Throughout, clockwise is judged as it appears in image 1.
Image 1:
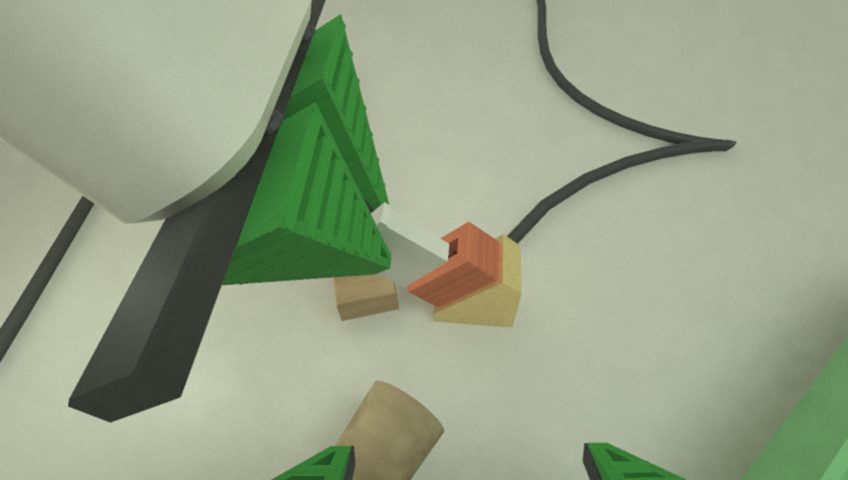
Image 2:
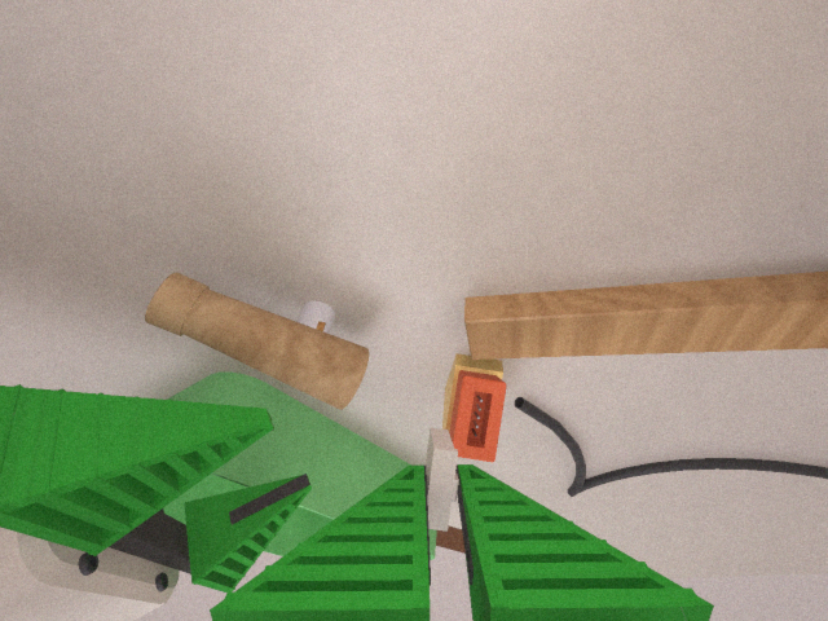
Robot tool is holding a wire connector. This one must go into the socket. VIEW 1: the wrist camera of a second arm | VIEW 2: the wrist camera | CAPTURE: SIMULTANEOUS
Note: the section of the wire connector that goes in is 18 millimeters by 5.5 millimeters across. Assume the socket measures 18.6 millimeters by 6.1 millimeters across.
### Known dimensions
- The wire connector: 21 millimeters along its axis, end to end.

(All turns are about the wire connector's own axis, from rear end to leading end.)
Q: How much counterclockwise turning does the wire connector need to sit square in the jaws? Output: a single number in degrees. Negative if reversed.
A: 8.7
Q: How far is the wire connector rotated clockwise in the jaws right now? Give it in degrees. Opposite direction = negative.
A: 8.7
